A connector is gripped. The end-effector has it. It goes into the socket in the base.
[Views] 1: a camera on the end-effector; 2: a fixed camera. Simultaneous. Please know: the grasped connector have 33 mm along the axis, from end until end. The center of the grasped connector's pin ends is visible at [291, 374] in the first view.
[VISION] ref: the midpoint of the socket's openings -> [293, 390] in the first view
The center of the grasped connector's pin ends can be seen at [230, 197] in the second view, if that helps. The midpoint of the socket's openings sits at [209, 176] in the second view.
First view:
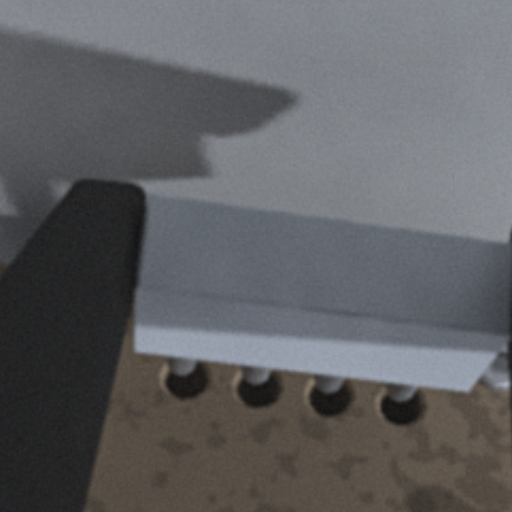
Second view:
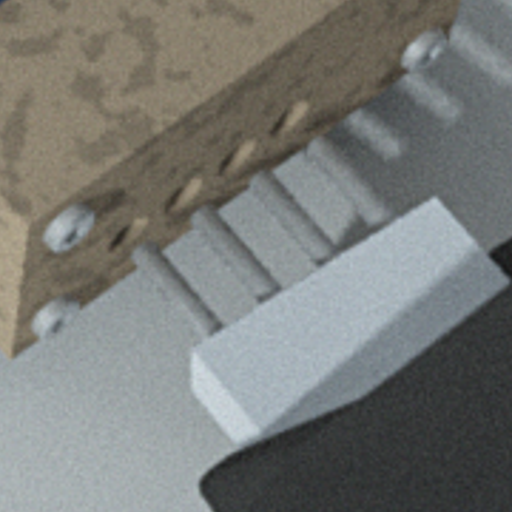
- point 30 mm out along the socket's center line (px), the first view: [301, 257]
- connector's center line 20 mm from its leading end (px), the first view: [313, 314]
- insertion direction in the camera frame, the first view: [-0.11, 0.43, 0.89]
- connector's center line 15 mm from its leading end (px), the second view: [310, 290]
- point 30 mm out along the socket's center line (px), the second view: [388, 366]
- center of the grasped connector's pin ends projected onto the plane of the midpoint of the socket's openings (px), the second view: [211, 176]
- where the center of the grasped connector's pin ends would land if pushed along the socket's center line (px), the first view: [291, 387]
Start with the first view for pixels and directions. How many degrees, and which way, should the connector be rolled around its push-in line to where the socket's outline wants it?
2° clockwise.
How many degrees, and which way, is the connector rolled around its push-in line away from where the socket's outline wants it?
2° counterclockwise.
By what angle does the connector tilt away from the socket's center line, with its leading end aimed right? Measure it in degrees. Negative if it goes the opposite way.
-5
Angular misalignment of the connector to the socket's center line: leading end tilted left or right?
left
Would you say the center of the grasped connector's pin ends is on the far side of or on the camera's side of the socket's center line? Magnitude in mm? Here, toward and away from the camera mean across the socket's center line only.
0.4 mm to the far side
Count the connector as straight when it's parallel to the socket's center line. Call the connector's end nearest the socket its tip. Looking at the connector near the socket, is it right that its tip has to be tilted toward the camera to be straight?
Yes
